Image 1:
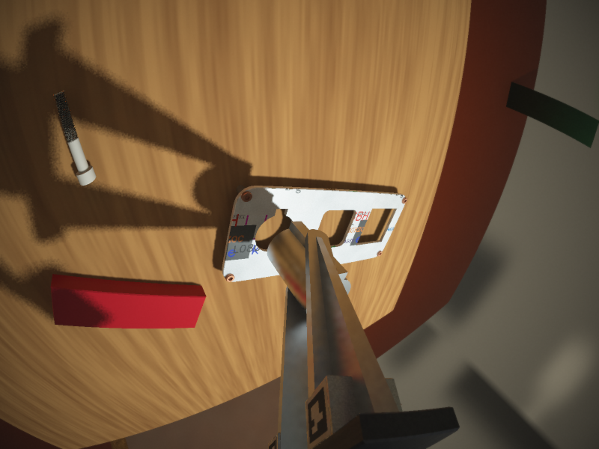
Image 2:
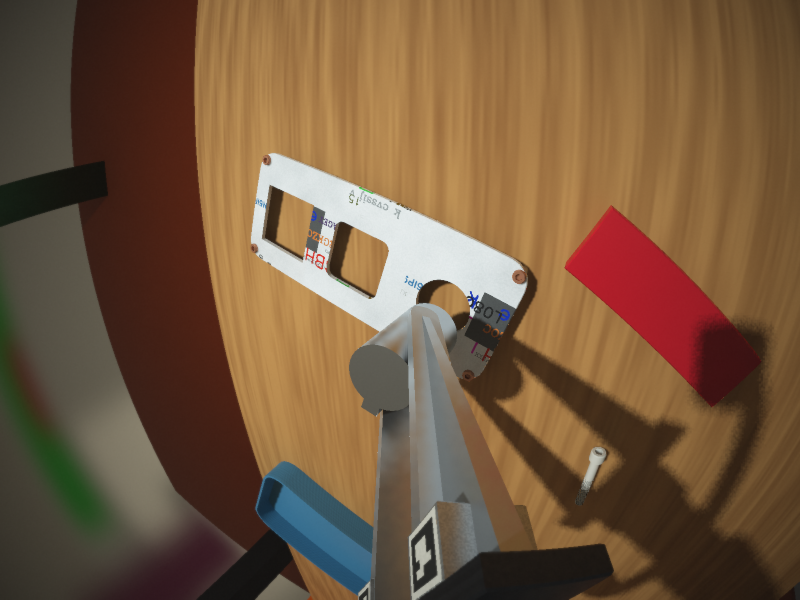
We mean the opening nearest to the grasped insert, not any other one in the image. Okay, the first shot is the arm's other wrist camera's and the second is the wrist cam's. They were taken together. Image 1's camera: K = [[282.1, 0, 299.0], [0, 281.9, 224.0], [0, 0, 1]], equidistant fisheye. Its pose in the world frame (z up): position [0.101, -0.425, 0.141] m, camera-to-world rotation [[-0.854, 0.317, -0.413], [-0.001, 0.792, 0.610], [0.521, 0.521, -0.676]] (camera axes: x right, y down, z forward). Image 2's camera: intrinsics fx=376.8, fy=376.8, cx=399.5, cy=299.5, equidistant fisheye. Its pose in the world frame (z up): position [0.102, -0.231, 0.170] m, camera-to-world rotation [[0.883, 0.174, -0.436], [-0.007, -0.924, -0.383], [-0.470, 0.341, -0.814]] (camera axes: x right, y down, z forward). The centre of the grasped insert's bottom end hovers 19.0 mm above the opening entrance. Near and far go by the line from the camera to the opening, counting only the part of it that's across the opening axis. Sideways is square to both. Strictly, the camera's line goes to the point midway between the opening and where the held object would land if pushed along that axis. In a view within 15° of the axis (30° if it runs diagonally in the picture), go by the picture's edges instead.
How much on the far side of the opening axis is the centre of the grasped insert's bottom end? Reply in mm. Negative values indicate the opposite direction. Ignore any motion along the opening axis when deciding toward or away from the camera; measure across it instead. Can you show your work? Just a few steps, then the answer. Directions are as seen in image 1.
Image 1: leading end at [287, 246], opening at [275, 234]
Image 2: leading end at [428, 331], opening at [442, 307]
Let g be the gap along the axis, d the offset away from image 1's camera, and s the offset to the right in image 1
s ≈ 0.9 mm
In image 1 it looks 10.5 mm out along the axis: 0.71 g + 0.7 d = 10.5
In image 2 it looks 3.7 mm across the axis (down is positive): -0.92 d - 0.39 s = 3.7
Solving: g = 19.1 mm, d = -4.4 mm
Final answer: -4.4
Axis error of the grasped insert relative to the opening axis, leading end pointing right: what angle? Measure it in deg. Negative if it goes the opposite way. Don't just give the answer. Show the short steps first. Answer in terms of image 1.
Leading end at [287, 246]
20 mm back along its center line: [304, 267]
If it were straight, that would be at [305, 266]
The difference has a component of 1.5 px left
At about 1.78 px/mm, that's 1.5 / 1.78 = 0.8 mm
Its back end leans asin(0.8 / 20) = 2° that way, so its leading end points right
Final answer: 2
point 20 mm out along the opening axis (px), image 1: [290, 251]
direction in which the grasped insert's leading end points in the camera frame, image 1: [-0.50, -0.56, 0.67]
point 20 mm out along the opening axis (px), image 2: [425, 323]
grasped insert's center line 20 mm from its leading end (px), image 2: [410, 349]
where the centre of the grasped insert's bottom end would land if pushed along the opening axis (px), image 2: [444, 315]
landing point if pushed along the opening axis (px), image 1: [273, 229]
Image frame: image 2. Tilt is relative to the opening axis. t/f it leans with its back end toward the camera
true
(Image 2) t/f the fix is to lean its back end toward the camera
false
